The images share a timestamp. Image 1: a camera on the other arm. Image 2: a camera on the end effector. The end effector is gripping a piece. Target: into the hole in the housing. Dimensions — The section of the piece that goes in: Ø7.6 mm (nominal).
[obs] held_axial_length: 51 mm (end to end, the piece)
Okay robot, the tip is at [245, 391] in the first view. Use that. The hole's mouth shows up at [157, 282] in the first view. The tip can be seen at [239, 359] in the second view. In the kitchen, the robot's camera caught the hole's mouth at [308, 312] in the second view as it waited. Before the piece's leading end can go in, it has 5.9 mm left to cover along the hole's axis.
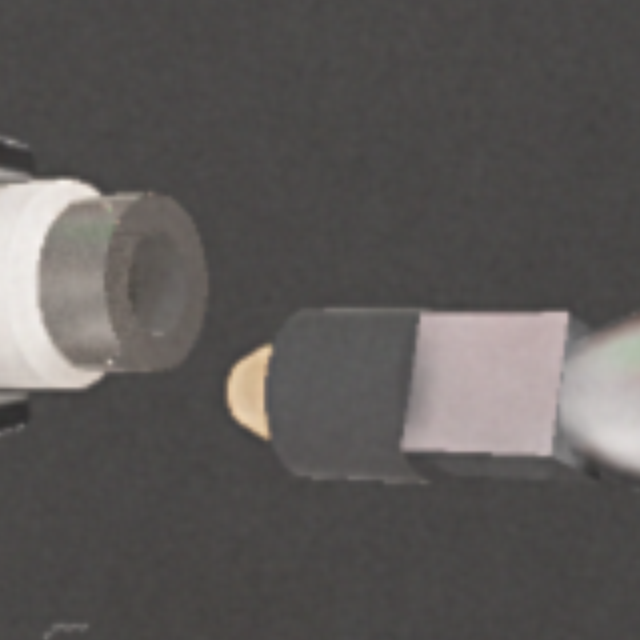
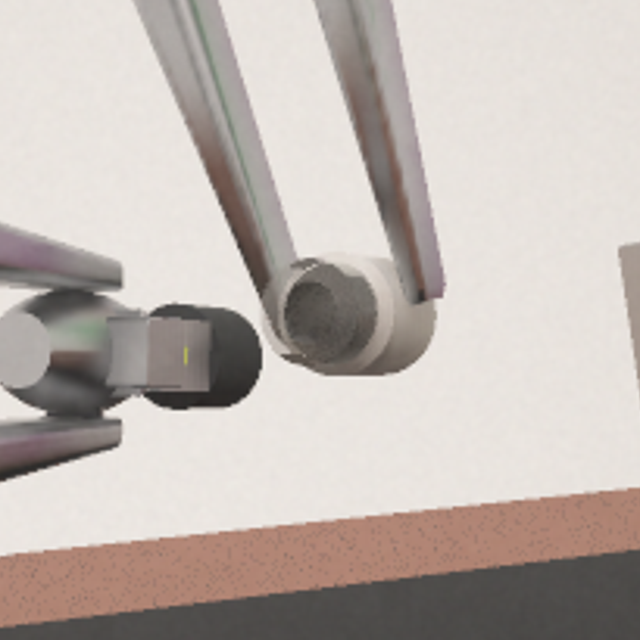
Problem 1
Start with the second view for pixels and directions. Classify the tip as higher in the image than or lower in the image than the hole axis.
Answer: Lower

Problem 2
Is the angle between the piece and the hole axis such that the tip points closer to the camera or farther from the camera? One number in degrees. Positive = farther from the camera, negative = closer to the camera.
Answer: -1

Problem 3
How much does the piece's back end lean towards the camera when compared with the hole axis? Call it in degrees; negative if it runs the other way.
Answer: -1

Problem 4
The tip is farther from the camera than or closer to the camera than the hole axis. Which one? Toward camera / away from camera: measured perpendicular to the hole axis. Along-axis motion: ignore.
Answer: Farther

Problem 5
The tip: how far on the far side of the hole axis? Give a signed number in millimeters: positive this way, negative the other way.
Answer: 7.4
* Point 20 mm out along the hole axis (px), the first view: [372, 276]
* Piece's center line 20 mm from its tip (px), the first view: [466, 396]
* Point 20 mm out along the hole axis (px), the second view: [240, 307]
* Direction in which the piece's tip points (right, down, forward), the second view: [0.52, -0.02, 0.85]
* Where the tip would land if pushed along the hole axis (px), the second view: [258, 359]
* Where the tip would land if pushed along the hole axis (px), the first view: [186, 390]

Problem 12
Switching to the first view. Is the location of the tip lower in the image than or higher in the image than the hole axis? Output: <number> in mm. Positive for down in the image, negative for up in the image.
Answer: 9.1

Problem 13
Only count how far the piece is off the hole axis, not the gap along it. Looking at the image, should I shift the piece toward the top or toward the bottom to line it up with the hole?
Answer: Shift it toward the top of the image.

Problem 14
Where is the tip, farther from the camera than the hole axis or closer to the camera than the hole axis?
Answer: Farther

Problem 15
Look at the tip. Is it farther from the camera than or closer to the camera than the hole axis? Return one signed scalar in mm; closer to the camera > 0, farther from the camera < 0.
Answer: -4.2
